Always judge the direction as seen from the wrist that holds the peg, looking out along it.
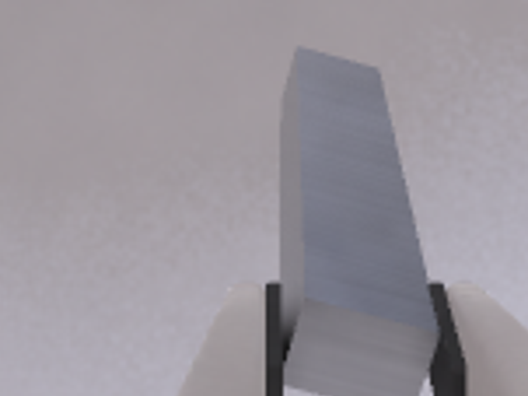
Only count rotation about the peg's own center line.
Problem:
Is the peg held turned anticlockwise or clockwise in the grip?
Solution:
clockwise
